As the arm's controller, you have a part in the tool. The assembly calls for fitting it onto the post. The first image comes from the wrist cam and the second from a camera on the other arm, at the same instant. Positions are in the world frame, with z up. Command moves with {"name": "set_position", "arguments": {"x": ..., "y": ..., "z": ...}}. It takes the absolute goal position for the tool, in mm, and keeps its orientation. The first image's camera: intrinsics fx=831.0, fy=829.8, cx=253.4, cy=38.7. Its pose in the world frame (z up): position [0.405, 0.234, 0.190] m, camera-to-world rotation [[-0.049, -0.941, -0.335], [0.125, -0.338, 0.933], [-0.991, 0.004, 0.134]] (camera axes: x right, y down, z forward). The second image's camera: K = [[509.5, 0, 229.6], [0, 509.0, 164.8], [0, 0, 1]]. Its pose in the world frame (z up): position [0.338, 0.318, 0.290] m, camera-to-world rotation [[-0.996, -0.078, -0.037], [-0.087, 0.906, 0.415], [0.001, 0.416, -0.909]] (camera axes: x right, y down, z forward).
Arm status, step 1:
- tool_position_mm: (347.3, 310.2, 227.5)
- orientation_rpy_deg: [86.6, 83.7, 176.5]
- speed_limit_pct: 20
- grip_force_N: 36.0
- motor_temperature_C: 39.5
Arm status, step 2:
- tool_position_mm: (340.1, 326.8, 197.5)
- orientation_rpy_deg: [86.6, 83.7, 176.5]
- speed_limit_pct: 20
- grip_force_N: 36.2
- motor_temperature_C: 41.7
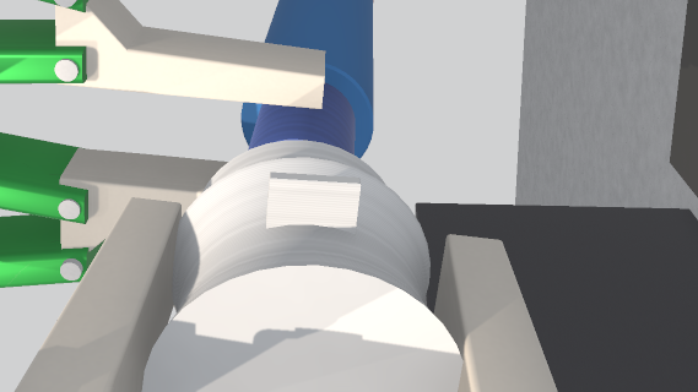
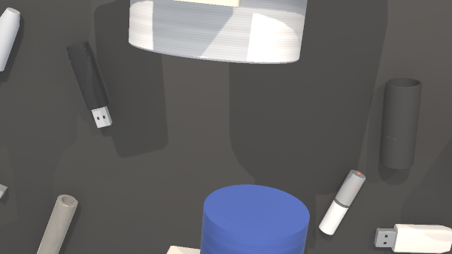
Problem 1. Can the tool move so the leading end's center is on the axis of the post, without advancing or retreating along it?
{"name": "set_position", "arguments": {"x": 329.6, "y": 326.8, "z": 200.3}}
